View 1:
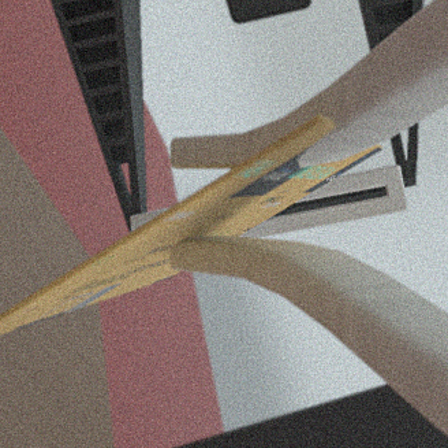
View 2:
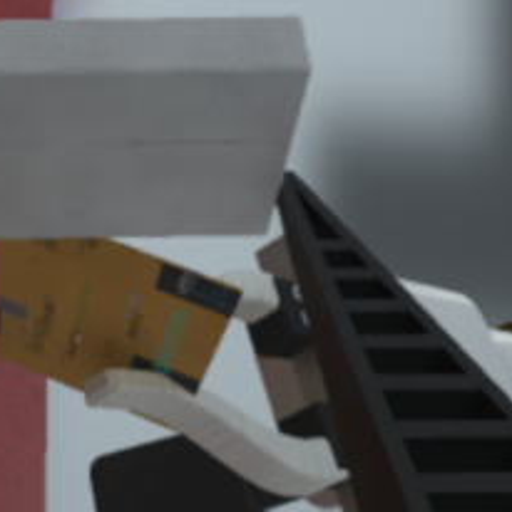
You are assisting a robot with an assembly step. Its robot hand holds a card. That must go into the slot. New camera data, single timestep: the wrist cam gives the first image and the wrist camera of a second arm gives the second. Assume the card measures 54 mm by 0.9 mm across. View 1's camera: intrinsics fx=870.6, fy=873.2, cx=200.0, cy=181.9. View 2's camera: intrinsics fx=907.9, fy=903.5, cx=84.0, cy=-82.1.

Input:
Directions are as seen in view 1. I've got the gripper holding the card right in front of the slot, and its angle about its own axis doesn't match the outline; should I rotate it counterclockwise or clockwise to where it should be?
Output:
Rotate it 20° clockwise.
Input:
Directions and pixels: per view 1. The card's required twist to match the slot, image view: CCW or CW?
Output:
CW
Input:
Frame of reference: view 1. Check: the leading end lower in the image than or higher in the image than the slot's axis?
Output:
higher
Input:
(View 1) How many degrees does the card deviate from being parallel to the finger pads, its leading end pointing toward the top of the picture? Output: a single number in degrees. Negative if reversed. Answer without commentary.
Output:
0
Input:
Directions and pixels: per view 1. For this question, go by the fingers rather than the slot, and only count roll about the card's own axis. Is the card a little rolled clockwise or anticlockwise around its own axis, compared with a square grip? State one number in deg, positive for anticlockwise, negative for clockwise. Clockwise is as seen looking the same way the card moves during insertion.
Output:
31
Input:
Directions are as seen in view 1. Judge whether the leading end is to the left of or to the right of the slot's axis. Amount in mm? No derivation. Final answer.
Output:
right, 2.8 mm
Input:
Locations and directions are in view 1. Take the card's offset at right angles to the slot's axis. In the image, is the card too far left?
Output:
No
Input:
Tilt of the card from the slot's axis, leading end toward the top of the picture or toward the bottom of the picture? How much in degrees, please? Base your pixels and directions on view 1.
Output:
down, 1°
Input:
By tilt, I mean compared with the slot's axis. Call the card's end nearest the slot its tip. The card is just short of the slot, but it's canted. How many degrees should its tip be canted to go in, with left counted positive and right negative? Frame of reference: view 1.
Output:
+6°
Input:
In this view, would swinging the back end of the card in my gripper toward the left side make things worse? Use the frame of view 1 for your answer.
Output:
Yes
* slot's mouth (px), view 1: x=264, y=213
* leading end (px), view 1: x=272, y=213
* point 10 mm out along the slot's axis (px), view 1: x=260, y=216
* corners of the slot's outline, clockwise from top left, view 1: x=148, y=230, x=384, y=186, x=386, y=196, x=150, y=240
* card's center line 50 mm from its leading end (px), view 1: x=208, y=224
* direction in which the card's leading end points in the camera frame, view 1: [0.28, 0.00, 0.96]
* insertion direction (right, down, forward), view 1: [0.17, -0.02, 0.99]
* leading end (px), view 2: x=118, y=243
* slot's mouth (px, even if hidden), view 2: x=104, y=213
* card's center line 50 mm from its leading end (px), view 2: x=96, y=339
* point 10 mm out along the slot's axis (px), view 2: x=104, y=235
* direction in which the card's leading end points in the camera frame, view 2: [0.08, -0.72, -0.69]
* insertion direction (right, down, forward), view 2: [-0.02, -0.70, -0.72]
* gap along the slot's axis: 13.2 mm
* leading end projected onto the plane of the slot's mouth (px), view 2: x=119, y=213
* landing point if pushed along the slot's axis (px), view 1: x=277, y=210
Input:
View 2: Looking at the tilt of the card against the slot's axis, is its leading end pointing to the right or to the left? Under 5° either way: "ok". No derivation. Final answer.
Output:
right
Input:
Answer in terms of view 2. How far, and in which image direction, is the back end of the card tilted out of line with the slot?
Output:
6° to the left
